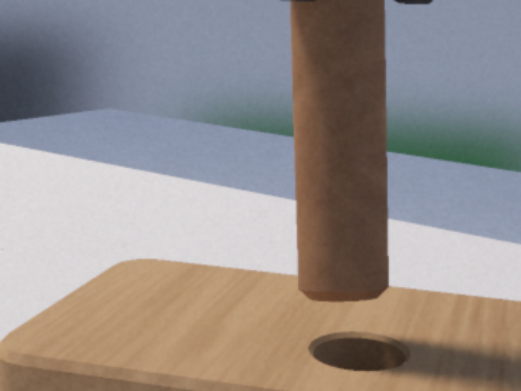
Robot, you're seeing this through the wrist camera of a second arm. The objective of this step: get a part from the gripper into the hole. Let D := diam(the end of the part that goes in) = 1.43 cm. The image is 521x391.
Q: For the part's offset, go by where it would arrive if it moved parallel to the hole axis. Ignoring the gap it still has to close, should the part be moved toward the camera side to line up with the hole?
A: Yes
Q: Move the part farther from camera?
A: No
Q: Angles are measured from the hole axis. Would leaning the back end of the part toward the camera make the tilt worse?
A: No
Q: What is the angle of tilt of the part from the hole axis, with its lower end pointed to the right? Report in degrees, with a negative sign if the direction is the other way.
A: 5
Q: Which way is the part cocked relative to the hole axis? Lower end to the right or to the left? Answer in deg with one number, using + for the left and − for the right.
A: -5
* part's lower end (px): (343, 298)
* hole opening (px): (359, 350)
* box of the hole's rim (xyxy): [313, 333, 405, 369]
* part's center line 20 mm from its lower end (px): (340, 168)
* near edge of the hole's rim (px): (358, 369)
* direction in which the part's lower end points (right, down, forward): [0.02, 0.99, 0.14]
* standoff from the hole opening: 8 mm
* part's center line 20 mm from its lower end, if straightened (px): (350, 171)
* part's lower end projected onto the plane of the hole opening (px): (341, 343)
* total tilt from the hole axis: 14°
